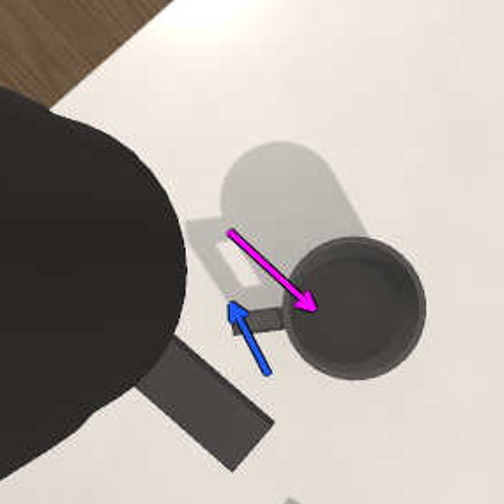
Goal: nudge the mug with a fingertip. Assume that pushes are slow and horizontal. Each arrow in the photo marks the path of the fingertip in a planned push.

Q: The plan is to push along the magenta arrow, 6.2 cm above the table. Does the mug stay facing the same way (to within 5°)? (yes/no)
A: no
